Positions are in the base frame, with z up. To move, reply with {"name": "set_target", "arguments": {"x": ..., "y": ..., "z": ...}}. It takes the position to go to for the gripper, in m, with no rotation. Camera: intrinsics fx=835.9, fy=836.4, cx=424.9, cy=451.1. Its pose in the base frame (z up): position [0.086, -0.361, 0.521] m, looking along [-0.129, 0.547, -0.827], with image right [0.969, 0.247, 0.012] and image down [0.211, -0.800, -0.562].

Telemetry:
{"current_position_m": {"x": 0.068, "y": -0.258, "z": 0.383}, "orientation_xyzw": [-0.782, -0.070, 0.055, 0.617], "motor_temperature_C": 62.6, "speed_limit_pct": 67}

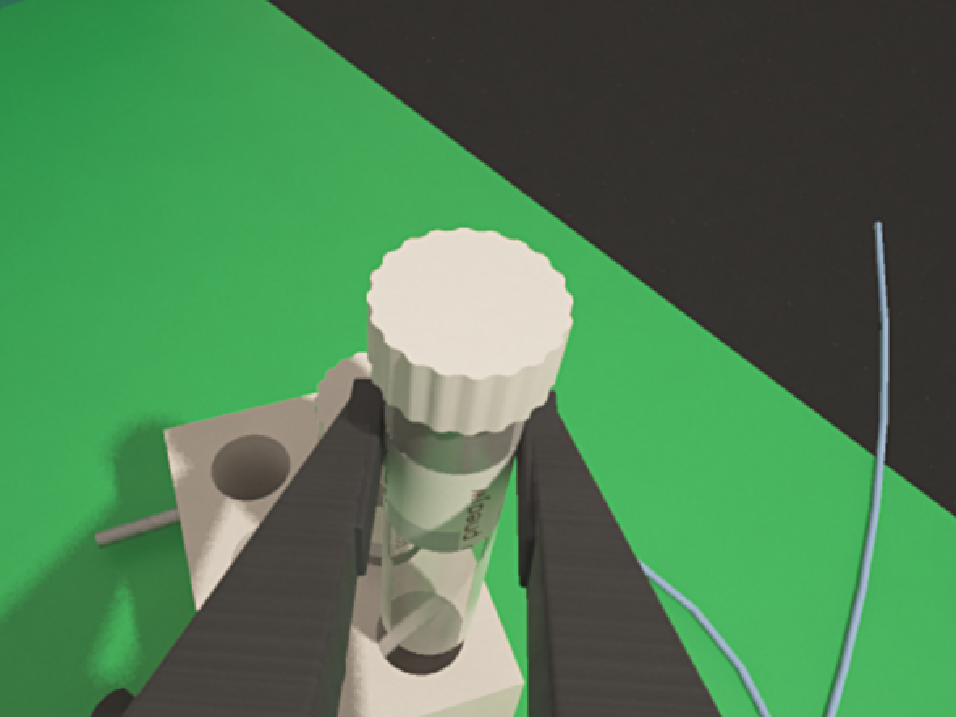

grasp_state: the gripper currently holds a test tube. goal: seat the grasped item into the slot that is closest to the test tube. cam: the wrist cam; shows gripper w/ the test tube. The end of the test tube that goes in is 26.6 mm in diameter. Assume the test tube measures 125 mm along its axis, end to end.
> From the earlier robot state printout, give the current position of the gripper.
{"x": 0.068, "y": -0.258, "z": 0.383}
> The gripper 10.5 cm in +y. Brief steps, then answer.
Now at {"x": 0.068, "y": -0.258, "z": 0.383}
Move by {"x": 0.000, "y": 0.105, "z": 0.000}
x: 0.068 + 0.000 = 0.068
y: -0.258 + 0.105 = -0.153
z: 0.383 + 0.000 = 0.383
=> {"name": "set_target", "arguments": {"x": 0.068, "y": -0.153, "z": 0.383}}
